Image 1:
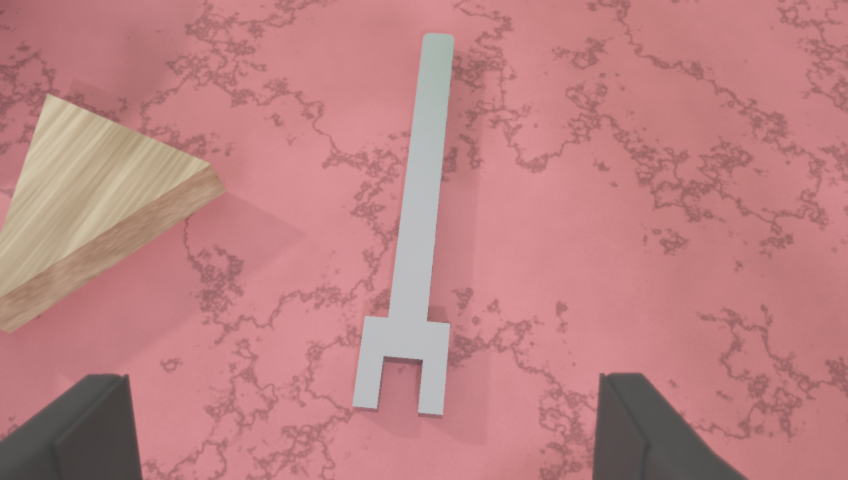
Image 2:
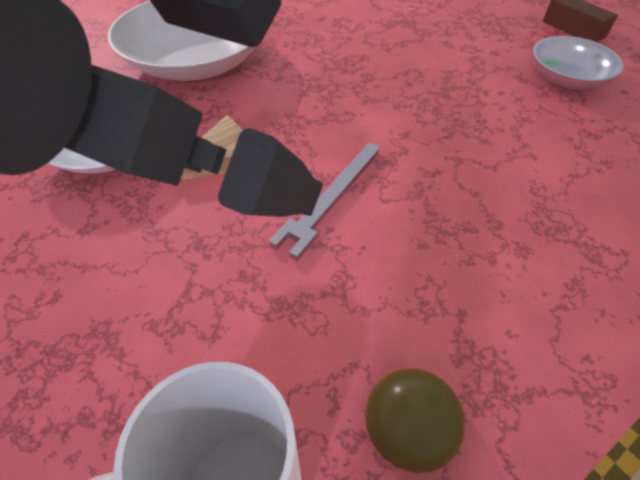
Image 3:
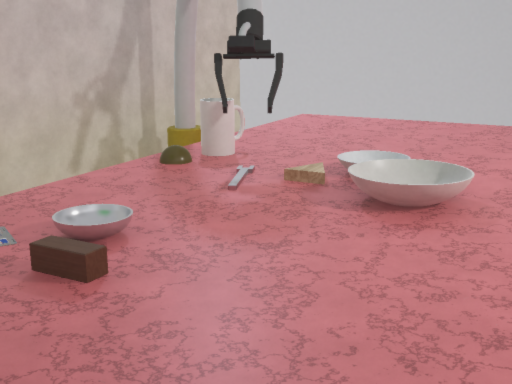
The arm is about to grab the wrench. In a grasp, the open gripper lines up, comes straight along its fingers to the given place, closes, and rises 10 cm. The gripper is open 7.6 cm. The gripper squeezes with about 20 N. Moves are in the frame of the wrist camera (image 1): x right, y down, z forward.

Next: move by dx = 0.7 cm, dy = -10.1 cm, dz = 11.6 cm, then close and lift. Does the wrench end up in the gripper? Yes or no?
No
